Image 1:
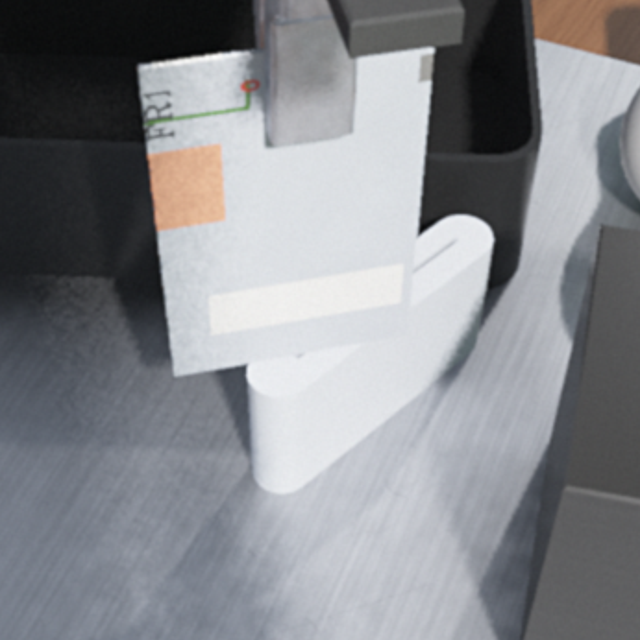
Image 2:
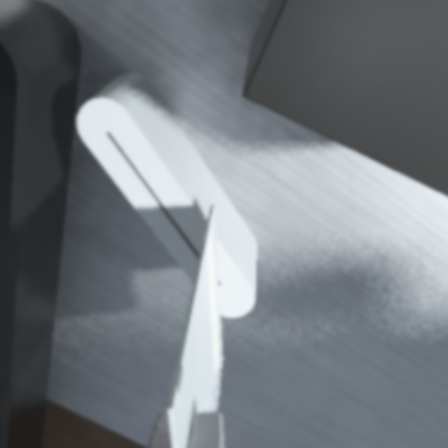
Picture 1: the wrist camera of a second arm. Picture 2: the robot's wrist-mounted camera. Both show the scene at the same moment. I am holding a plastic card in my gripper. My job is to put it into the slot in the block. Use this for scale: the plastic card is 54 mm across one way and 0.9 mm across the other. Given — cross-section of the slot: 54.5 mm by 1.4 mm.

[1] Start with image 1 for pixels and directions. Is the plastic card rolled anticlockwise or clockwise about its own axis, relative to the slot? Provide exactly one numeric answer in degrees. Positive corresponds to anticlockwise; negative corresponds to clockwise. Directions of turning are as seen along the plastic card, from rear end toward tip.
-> -31
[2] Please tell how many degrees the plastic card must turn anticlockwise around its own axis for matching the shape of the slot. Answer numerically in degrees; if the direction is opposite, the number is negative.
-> 31
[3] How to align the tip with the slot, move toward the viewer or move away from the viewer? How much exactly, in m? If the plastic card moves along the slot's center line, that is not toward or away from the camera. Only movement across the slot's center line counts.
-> away, 0.019 m
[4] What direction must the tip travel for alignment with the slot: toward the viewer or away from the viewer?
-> away
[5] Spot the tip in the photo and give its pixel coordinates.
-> [292, 354]
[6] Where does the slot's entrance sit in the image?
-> [379, 295]
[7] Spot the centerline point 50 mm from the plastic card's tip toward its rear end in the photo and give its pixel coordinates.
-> [290, 193]
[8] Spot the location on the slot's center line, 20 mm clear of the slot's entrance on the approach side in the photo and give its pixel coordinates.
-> [383, 235]
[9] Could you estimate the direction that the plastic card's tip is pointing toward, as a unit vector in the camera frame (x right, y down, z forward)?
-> [-0.02, 0.61, 0.79]
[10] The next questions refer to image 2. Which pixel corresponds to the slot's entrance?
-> [167, 214]
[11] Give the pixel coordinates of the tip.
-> [217, 287]
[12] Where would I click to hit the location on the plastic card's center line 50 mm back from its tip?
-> [202, 393]
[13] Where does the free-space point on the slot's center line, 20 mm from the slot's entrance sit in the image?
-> [156, 244]
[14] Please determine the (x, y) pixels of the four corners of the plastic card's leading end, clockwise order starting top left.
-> [211, 208], [214, 208], [222, 355], [219, 355]
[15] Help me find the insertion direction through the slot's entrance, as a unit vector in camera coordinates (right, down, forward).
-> [0.01, -0.51, 0.86]
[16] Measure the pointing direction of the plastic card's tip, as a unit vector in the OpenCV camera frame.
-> [0.01, -0.51, 0.86]
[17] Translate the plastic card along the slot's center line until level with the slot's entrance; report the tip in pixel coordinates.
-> [217, 286]
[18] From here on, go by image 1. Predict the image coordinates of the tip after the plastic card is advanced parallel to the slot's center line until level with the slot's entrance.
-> [292, 354]
